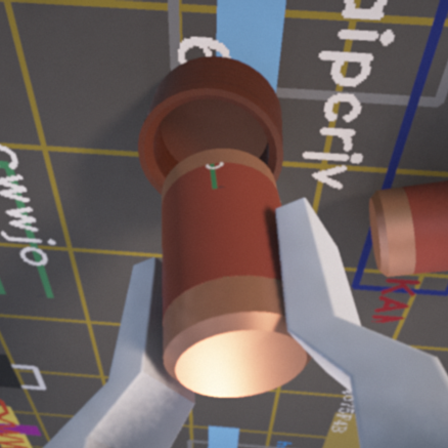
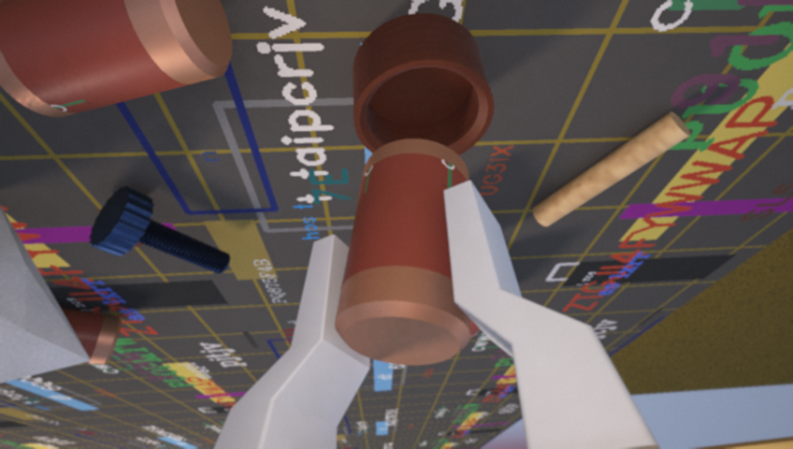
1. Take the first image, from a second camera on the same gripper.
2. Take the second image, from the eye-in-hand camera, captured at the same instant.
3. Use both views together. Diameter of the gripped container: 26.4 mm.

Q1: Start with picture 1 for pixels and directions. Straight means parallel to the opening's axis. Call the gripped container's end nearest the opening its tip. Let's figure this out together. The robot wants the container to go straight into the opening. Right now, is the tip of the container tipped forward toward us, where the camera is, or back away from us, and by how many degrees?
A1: Forward toward us, 3 degrees.
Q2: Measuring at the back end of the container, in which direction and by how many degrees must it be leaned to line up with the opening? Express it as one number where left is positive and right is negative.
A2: +10°
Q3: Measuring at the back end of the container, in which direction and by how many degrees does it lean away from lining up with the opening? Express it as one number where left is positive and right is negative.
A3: -10°
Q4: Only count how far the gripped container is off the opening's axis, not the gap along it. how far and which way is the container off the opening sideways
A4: 3 mm right
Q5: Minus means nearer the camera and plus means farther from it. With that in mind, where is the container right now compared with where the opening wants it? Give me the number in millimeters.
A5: -3 mm
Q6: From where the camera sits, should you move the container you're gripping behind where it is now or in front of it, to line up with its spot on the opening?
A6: Behind
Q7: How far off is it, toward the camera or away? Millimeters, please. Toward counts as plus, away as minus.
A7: +3 mm
